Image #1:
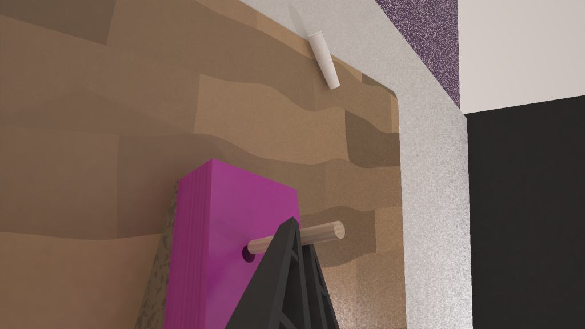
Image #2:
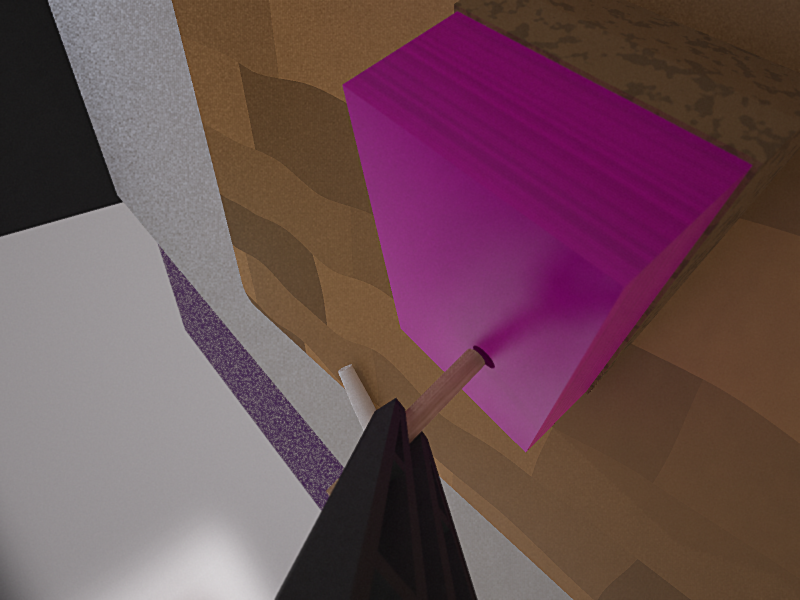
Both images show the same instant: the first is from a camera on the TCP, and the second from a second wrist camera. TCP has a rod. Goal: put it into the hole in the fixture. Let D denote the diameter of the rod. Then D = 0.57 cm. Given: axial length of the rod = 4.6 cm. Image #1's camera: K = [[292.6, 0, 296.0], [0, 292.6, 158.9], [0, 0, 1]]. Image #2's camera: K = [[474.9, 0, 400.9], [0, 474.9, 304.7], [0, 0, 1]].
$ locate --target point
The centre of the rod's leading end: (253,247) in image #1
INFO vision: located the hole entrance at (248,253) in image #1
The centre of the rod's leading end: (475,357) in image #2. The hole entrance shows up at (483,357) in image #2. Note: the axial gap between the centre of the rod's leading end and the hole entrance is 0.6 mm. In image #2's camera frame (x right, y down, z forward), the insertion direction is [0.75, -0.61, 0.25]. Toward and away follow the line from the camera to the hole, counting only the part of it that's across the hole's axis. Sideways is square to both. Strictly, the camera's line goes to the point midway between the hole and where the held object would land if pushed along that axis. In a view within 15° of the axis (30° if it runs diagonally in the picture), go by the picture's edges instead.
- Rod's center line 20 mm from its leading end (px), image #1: (284,240)
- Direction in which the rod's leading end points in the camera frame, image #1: [-0.70, 0.32, 0.65]
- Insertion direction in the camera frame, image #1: [-0.75, 0.39, 0.53]
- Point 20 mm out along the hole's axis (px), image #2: (422,412)
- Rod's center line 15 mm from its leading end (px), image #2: (435,398)
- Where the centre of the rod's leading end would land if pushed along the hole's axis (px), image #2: (477,355)
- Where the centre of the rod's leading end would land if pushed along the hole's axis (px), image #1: (252,247)

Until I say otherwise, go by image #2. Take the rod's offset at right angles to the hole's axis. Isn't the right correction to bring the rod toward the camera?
Yes

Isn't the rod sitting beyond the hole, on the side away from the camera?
Yes

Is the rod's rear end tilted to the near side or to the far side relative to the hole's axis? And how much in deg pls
8° to the near side

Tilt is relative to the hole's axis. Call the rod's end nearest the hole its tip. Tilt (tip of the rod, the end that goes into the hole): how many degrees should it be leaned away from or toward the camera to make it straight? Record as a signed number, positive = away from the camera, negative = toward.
-8°
